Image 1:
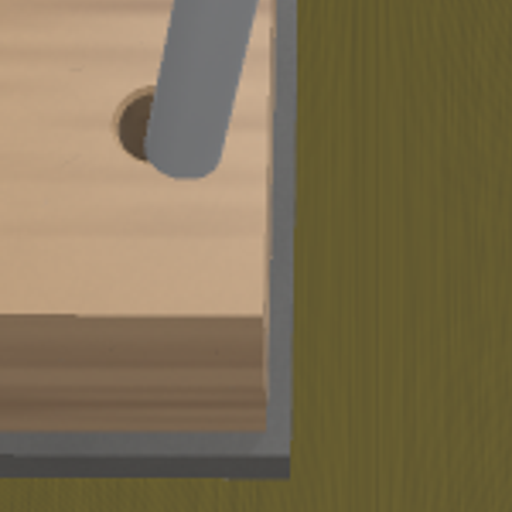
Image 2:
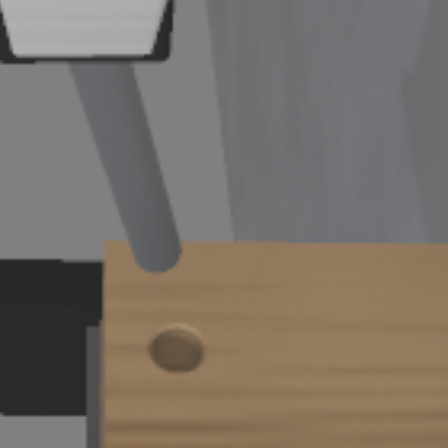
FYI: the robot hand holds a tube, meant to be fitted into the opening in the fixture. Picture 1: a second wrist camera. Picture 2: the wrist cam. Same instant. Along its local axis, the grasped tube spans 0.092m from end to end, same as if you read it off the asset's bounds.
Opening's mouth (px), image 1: [157, 124]
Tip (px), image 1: [183, 149]
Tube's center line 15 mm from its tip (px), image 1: [207, 37]
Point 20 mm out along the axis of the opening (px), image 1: [146, 18]
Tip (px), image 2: [157, 250]
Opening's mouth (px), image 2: [177, 348]
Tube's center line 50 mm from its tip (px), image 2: [107, 85]
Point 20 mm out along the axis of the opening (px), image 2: [186, 271]
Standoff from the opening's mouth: 12.2 mm
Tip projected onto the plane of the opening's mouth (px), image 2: [153, 297]
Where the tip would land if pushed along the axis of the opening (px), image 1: [188, 210]
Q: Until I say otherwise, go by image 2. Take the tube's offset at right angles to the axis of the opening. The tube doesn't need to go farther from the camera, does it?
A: No, it doesn't.
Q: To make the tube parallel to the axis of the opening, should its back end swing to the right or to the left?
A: Right
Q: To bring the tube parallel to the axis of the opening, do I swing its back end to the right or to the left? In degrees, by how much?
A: Right, 9°
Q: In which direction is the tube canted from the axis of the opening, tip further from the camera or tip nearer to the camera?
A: Further
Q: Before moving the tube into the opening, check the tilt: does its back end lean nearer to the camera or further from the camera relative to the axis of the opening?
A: Nearer
